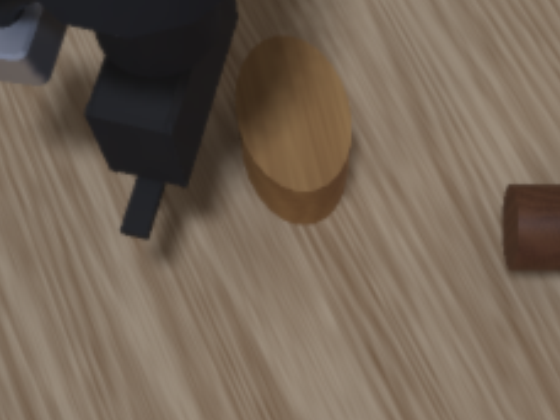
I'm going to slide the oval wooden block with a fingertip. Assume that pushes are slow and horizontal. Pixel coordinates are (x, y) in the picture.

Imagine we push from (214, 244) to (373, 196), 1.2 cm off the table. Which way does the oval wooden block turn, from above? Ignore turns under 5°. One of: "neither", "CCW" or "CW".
CCW
